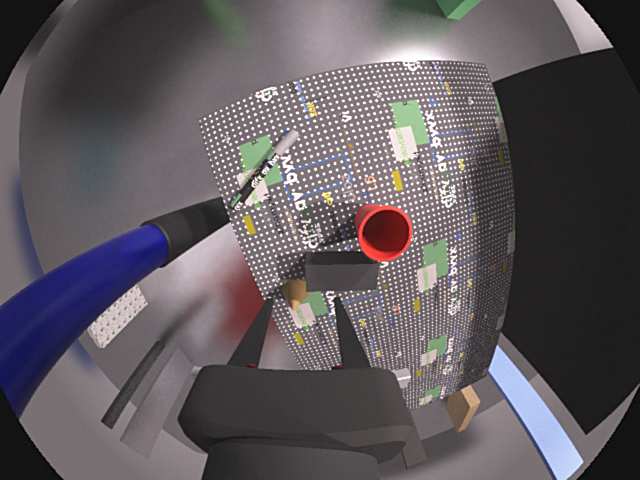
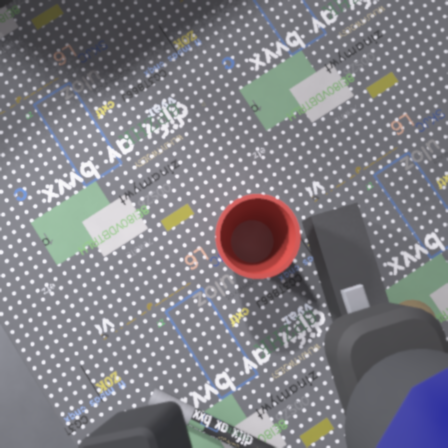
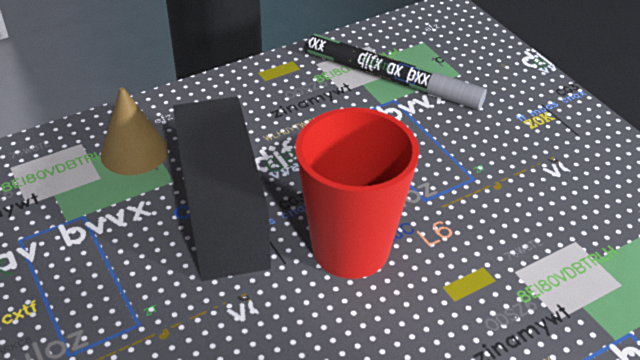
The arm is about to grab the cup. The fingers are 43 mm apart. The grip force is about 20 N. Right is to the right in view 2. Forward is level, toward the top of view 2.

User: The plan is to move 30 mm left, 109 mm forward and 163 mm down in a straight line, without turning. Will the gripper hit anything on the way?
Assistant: Yes.
